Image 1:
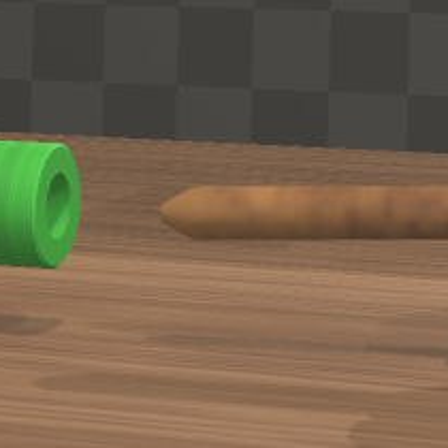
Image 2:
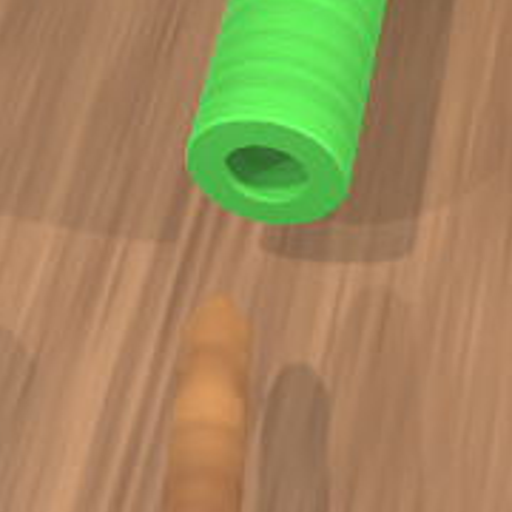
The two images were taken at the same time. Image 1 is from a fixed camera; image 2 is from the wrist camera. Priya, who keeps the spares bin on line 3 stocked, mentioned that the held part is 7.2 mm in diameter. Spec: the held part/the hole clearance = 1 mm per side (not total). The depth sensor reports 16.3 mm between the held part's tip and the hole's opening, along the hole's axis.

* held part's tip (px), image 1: (162, 213)
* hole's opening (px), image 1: (58, 206)
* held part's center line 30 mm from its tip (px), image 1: (377, 213)
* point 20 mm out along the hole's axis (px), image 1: (191, 213)
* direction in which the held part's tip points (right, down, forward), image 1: [-0.98, 0.03, 0.18]
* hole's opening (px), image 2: (265, 175)
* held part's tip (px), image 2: (219, 300)
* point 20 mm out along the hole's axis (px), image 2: (227, 332)
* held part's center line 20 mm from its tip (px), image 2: (204, 475)
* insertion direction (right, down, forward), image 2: [0.17, -0.87, 0.46]
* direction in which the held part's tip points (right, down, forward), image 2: [0.03, -0.86, 0.51]
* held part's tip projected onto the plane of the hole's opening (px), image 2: (250, 173)
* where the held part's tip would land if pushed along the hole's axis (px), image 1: (54, 206)
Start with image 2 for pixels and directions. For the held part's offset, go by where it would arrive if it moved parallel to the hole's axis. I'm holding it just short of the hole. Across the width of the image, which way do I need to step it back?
To the right.
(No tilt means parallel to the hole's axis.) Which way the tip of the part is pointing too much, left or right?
It points too much to the left.
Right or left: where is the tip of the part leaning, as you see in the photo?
left
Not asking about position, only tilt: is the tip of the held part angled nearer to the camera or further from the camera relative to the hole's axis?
further
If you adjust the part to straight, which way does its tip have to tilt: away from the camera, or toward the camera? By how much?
Toward the camera, 4 degrees
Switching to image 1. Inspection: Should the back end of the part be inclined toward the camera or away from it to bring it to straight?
The back end should be inclined 8° toward the camera.
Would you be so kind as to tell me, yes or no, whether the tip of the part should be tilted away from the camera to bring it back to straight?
Yes
